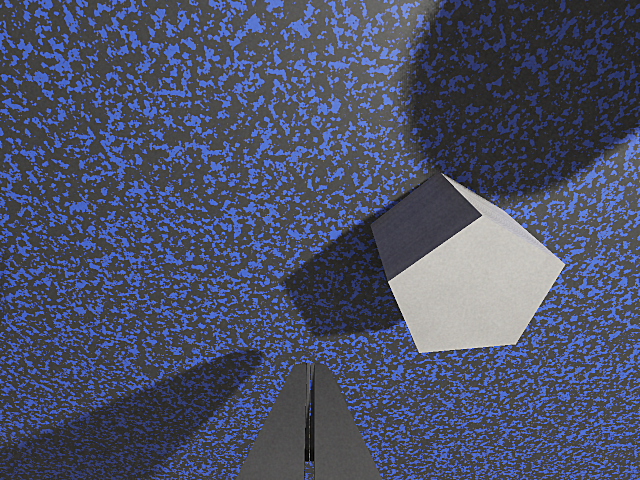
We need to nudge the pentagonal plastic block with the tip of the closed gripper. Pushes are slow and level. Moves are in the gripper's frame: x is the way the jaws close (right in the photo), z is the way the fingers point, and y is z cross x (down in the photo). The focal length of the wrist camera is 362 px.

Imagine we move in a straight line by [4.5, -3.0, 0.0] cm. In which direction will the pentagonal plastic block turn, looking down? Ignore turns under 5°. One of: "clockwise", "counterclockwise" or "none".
counterclockwise
